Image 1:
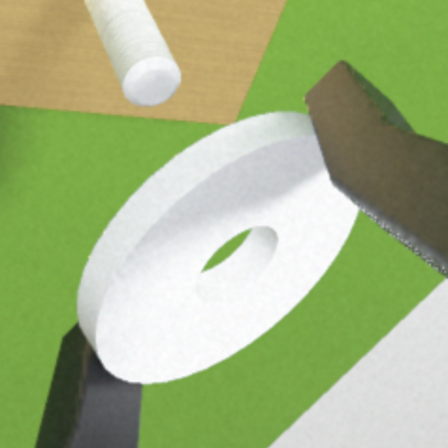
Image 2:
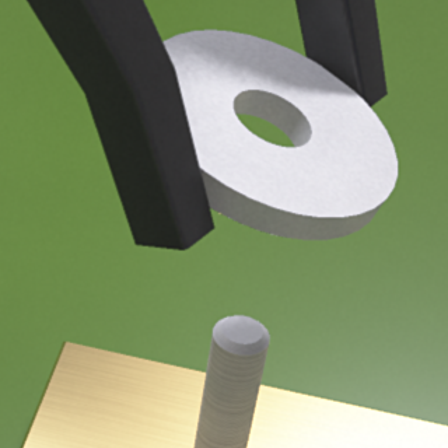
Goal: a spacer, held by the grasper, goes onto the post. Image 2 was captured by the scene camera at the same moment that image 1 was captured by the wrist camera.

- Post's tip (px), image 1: (154, 87)
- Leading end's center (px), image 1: (215, 237)
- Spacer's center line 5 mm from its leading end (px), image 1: (235, 261)
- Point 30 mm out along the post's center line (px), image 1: (206, 196)
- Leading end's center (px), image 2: (258, 142)
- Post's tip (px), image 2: (242, 329)
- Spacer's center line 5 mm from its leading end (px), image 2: (271, 120)
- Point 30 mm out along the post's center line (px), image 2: (265, 206)
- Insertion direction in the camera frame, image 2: [-0.04, 0.75, 0.66]
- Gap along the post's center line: 41.6 mm
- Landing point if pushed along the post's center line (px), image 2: (227, 319)
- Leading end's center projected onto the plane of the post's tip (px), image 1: (141, 76)
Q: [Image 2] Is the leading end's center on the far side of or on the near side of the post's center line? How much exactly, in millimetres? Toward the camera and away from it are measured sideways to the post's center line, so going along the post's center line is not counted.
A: Far side, 2.2 mm
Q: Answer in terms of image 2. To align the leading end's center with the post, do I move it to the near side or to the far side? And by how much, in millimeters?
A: Near side, 2.2 mm
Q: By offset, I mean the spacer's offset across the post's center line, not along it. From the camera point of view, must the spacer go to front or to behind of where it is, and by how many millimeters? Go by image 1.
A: To behind, 3.6 mm
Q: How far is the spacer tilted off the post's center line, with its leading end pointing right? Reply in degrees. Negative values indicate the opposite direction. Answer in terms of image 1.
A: -13
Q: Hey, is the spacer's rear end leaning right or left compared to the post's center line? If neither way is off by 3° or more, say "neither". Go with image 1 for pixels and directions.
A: Right
